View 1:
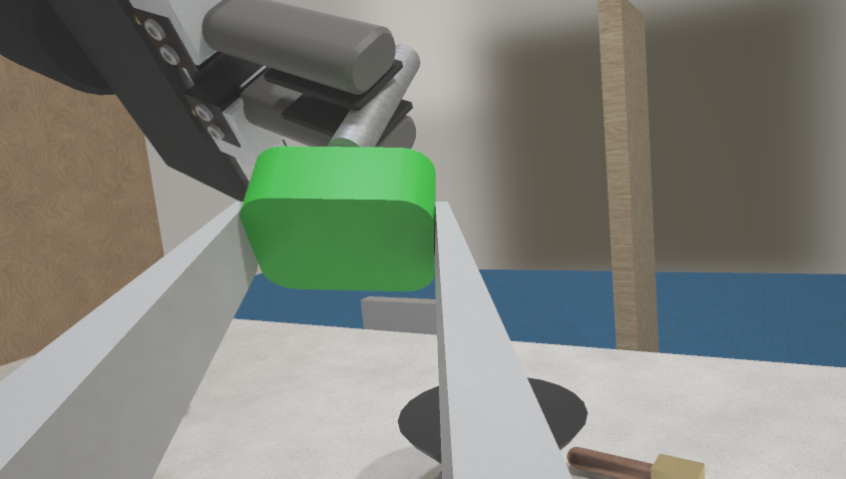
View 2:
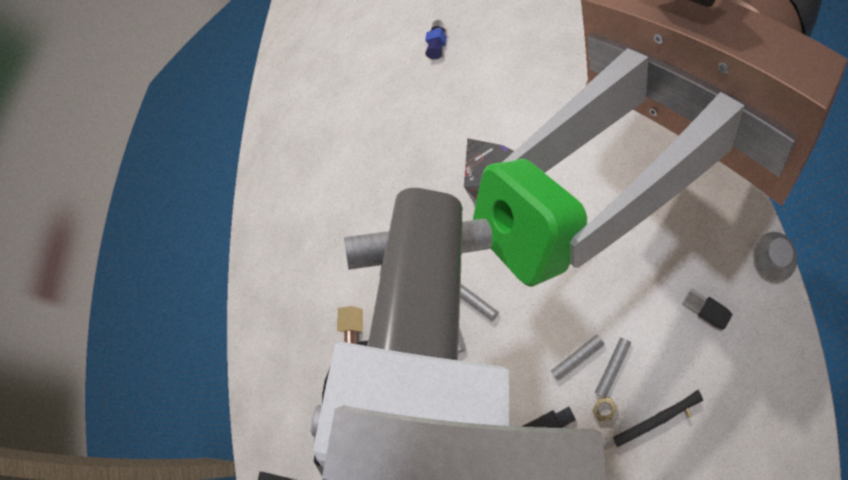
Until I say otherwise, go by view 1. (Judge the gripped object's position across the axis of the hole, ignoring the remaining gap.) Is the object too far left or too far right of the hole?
left
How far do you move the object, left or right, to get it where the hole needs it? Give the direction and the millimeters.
5.3 mm right
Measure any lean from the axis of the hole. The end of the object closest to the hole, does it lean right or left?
It leans left.
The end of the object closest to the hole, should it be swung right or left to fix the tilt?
It should be swung right.
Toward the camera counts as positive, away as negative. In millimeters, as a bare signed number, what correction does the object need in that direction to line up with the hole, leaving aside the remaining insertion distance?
1.3
